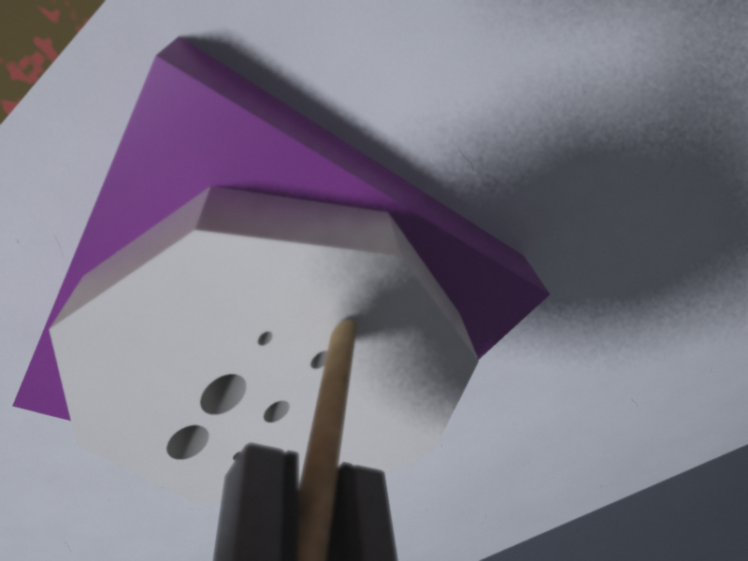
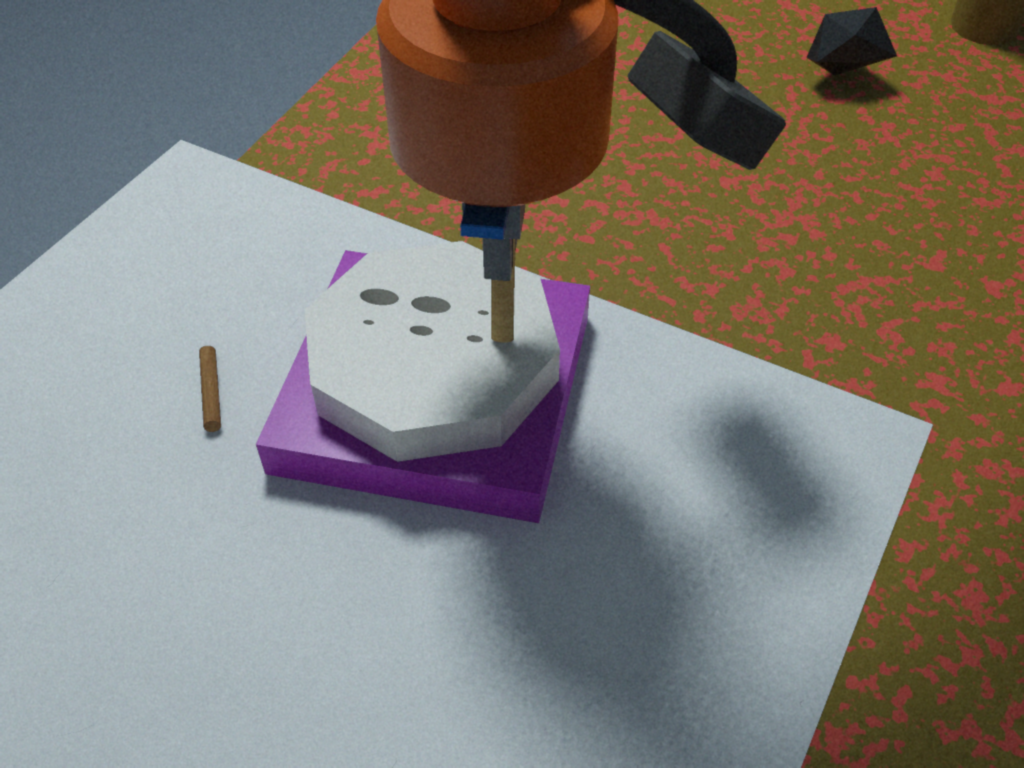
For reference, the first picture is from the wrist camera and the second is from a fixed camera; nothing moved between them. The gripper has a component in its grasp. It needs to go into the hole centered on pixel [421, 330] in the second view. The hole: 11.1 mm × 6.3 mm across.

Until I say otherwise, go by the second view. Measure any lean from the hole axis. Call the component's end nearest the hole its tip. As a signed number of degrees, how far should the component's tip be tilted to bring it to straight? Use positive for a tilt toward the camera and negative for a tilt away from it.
-11°
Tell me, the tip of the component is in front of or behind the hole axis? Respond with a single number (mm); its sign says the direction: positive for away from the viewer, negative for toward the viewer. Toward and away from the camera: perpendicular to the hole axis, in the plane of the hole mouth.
-10
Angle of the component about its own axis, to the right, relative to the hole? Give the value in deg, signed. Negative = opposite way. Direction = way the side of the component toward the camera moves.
5
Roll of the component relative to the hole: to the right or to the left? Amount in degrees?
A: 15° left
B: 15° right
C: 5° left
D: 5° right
D
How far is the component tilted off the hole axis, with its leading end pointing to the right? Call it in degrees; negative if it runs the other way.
-2
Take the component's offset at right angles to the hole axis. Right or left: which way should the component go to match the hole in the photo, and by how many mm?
Left, 36 mm
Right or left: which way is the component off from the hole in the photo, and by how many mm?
Right, 36 mm
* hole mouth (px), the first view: [276, 411]
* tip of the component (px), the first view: [343, 334]
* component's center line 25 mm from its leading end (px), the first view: [330, 407]
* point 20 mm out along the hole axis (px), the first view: [272, 474]
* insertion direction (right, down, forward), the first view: [-0.12, -0.60, 0.79]
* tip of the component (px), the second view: [502, 338]
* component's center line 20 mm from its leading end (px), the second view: [502, 301]
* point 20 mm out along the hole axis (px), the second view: [418, 299]
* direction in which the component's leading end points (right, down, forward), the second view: [-0.01, 0.78, 0.63]
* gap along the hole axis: 2 mm
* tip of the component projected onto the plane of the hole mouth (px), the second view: [502, 341]
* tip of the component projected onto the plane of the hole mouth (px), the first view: [342, 329]
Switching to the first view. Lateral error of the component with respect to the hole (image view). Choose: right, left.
Right
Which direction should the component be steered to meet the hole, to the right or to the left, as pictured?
It should be steered to the left.
